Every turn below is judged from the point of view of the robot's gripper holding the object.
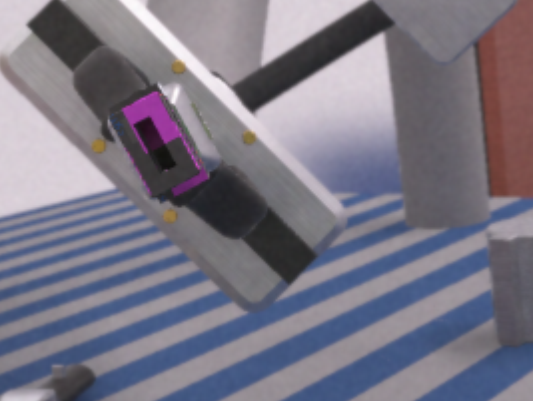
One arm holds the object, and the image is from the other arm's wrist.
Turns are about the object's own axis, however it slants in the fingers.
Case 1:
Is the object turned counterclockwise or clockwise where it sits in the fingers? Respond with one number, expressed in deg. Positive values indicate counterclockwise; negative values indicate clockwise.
17
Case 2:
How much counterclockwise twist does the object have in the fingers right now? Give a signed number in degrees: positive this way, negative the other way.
17
